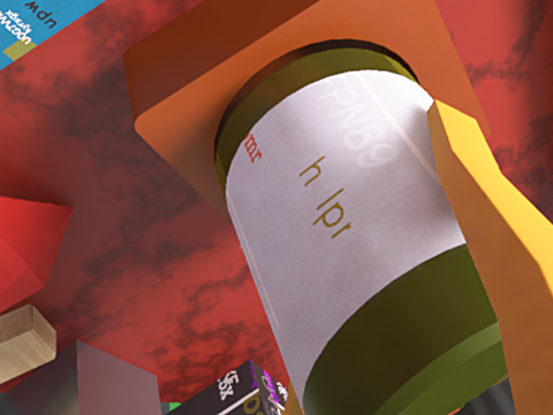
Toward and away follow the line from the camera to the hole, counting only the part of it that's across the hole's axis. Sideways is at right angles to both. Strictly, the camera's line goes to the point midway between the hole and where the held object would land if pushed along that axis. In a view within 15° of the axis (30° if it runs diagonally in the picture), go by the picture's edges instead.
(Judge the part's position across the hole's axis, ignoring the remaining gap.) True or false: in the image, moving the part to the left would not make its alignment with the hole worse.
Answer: False
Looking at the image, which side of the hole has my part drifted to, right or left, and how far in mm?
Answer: Left, 1 mm
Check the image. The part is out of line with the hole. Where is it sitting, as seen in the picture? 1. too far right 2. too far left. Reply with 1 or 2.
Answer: 2
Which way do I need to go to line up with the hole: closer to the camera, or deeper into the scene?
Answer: Deeper into the scene.
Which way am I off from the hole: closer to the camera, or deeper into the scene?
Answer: Closer to the camera.
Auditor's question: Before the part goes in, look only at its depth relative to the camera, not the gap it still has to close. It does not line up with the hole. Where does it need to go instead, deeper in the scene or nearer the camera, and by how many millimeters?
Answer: Deeper in the scene, 1 mm
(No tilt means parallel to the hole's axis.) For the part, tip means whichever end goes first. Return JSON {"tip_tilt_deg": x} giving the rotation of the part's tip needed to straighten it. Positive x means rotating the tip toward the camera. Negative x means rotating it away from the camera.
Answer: {"tip_tilt_deg": -2}
